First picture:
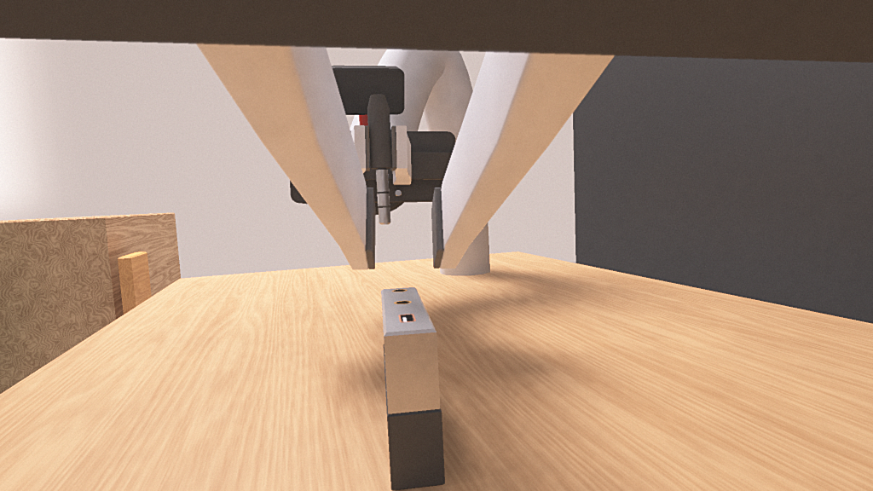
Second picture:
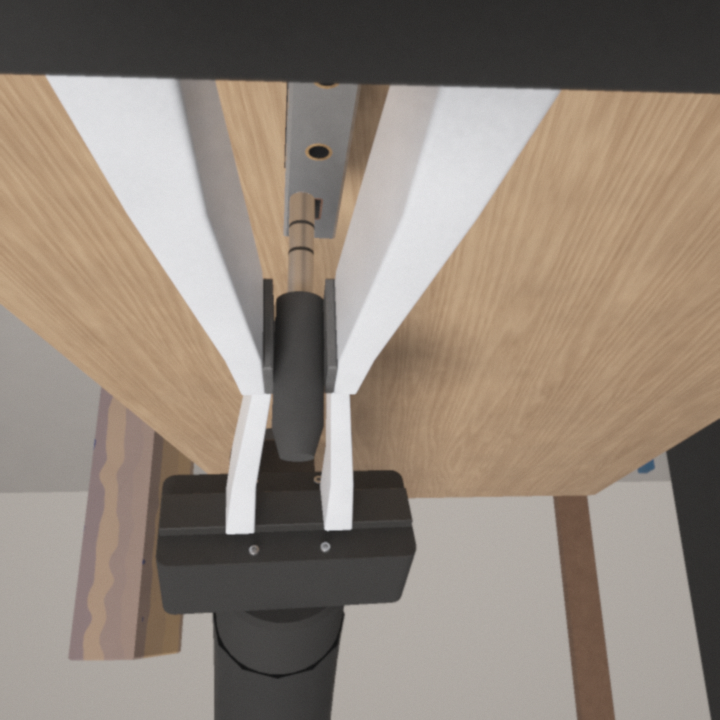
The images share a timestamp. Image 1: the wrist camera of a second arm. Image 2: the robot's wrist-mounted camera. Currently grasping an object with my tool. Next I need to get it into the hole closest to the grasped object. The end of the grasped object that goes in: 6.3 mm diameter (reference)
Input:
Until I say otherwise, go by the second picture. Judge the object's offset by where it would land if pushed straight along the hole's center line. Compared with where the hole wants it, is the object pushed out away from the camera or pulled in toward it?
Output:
Pushed out
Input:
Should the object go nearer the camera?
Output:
Yes
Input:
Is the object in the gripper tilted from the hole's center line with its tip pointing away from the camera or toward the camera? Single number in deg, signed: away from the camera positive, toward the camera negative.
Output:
1
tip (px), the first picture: (385, 224)
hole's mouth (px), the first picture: (399, 290)
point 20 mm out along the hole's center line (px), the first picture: (397, 254)
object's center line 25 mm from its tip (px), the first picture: (382, 177)
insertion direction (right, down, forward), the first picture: [0.04, 0.99, 0.09]
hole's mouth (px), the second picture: (326, 77)
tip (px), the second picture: (302, 196)
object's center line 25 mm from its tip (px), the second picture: (300, 283)
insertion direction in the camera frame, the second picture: [-0.01, -0.94, 0.35]
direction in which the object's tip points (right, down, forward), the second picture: [-0.01, -0.93, 0.37]
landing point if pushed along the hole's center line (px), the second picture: (304, 81)
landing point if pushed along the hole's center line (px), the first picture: (388, 292)
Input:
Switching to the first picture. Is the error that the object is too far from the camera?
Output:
No
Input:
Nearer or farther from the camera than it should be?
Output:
nearer
